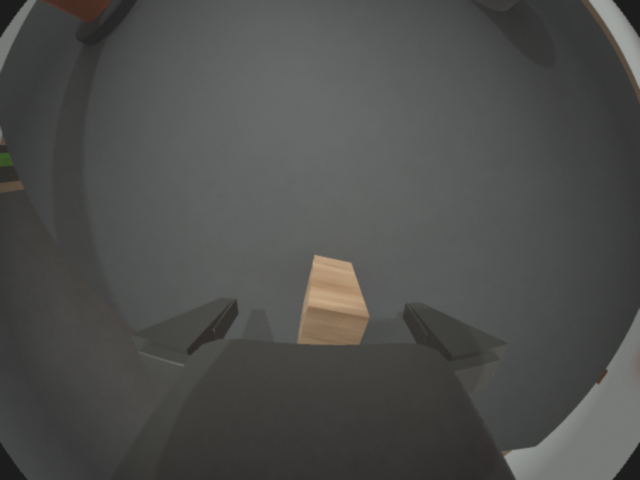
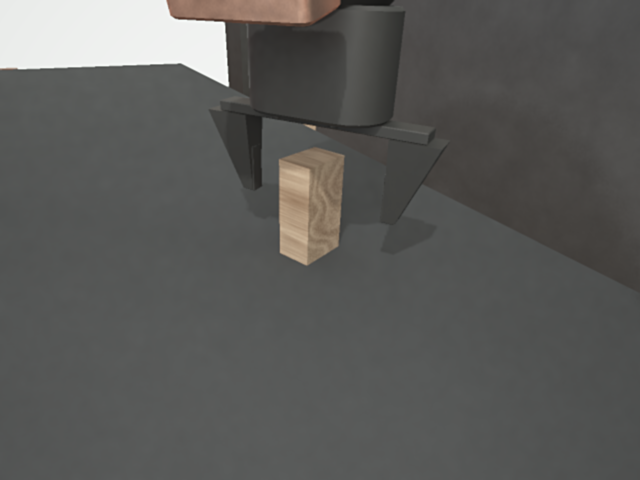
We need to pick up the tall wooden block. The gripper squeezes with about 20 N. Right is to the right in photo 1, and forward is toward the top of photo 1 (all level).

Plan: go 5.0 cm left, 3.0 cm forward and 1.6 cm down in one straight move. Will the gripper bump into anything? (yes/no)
yes
